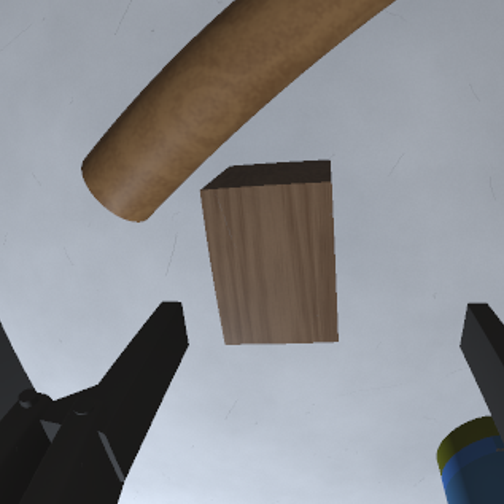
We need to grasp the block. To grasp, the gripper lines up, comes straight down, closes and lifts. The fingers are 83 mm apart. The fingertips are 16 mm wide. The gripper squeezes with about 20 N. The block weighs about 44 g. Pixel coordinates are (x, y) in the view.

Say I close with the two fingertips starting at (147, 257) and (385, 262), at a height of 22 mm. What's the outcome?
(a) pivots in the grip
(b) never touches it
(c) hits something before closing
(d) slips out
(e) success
e
